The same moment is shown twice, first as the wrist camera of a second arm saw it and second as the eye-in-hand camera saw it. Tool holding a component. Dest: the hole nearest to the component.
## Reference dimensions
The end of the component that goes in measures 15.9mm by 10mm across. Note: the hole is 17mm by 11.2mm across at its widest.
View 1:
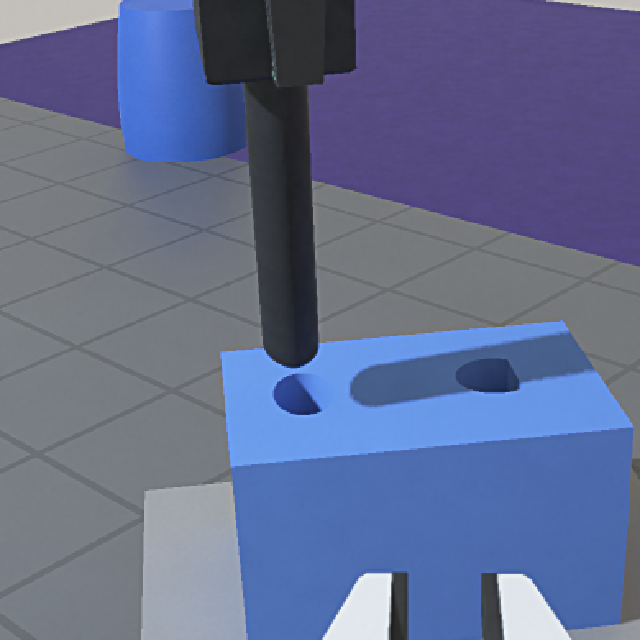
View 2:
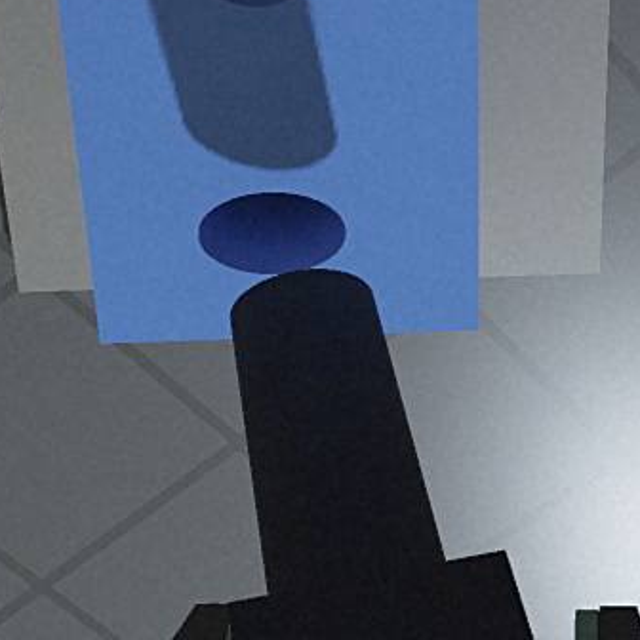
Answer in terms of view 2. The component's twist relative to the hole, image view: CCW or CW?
CCW
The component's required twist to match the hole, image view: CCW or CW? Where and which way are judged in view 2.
CW
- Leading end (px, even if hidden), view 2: (301, 303)
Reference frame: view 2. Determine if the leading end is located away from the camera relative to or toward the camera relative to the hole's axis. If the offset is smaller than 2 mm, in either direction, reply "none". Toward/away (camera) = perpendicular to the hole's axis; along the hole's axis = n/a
none
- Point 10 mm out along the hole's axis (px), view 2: (266, 281)
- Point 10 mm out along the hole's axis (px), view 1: (300, 344)
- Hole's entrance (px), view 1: (303, 393)
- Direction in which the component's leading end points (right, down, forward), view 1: [0.03, 0.81, 0.59]
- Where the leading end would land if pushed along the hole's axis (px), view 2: (306, 246)
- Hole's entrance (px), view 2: (272, 233)
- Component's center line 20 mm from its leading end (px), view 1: (285, 248)
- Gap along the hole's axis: 11.9 mm
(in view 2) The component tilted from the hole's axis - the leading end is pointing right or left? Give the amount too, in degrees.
9° left
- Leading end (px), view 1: (291, 345)
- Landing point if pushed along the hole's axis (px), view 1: (294, 404)
